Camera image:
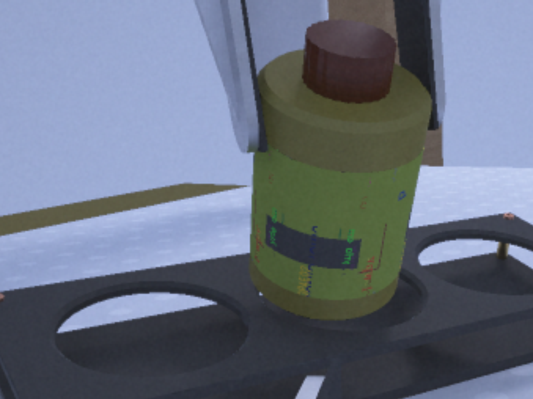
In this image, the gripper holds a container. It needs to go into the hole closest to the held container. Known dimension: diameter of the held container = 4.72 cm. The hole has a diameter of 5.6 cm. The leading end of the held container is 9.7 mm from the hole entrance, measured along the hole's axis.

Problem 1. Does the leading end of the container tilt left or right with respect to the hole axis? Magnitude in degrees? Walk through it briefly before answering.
Leading end at (323, 276)
50 mm back along its center line: (340, 134)
If it were straight, that would be at (332, 119)
The difference has a component of 9.2 px right
At about 3.54 px/mm, that's 9.2 / 3.54 = 2.6 mm
Its rear end leans asin(2.6 / 50) = 3° that way, so its leading end points left
Answer: 3° left

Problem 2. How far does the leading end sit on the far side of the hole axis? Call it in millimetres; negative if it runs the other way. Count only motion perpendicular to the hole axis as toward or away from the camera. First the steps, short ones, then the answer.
Leading end at (323, 276), hole at (342, 288)
Gap along the axis ≈ 9.7 mm
Pushed straight in, it lands at (322, 303)
Its miss has a component of 16.6 px closer to the camera
Scale that way ≈ 1.36 px/mm
Offset = 16.6 / 1.36 = 12.2 mm
Answer: -12.2

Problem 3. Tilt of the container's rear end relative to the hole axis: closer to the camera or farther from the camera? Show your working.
If it were straight, the container would be seen about 64° from end-on
It's seen about 53° from end-on
Its rear end leans 64 - 53 = 11° closer to the camera, so its leading end points farther from the camera
Answer: closer

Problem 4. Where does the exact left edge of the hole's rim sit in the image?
(259, 282)

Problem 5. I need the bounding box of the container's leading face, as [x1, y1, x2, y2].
[255, 237, 389, 320]

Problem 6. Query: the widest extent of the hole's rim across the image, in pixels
165

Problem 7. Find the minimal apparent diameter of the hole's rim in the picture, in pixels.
73

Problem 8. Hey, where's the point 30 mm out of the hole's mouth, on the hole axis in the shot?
(348, 204)

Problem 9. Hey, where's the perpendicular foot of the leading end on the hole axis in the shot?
(344, 262)

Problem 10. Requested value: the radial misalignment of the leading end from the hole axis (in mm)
13.8
